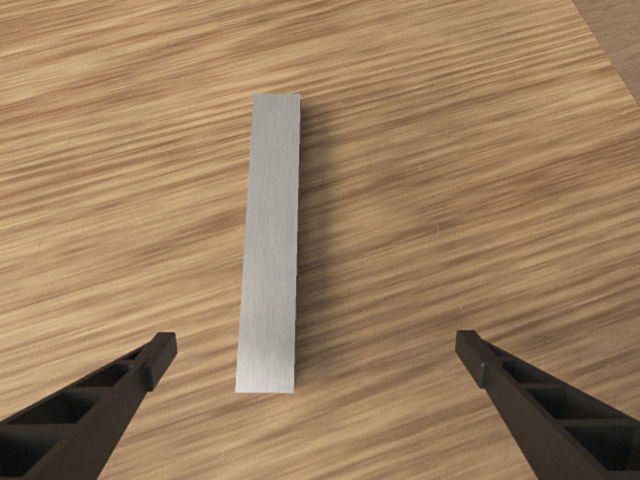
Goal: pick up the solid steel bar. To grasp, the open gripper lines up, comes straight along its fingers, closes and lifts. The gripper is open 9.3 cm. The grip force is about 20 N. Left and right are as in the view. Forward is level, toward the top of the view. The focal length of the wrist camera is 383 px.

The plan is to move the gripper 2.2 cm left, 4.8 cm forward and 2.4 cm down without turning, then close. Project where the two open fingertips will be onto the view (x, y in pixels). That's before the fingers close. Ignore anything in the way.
(157, 227) and (373, 226)

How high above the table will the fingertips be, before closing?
1.2 cm

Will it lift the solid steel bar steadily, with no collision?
Yes
